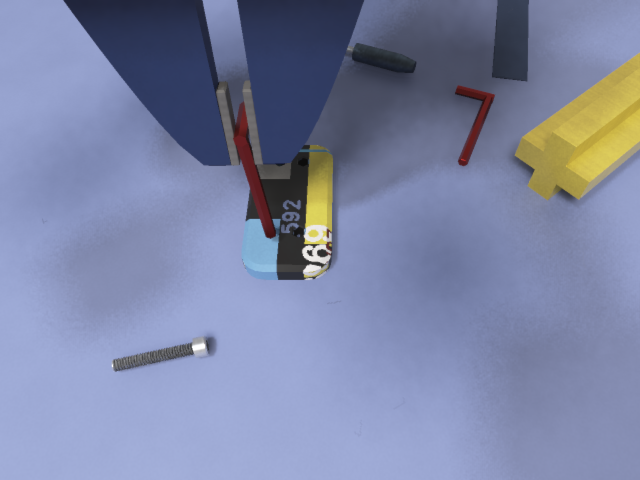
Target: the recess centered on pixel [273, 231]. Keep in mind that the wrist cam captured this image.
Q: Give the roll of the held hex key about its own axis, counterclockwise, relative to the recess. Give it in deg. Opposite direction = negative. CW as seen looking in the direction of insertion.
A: 2
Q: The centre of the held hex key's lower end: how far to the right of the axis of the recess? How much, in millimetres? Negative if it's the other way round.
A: -1
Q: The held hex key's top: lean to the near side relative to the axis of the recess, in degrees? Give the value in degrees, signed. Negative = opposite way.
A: -8
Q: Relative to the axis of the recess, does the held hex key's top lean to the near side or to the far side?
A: far side
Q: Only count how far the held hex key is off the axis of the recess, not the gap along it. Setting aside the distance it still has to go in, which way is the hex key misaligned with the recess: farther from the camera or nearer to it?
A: Nearer
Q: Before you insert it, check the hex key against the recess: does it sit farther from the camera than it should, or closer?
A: Closer
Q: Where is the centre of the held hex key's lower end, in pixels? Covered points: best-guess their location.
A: [271, 235]
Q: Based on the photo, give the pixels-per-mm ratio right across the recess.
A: 3.0
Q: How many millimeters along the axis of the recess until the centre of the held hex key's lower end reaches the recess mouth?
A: 4 mm
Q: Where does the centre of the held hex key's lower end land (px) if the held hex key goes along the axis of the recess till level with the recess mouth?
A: [272, 241]
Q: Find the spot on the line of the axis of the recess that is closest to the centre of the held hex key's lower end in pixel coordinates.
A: [272, 224]
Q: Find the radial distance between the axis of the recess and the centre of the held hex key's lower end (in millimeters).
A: 4
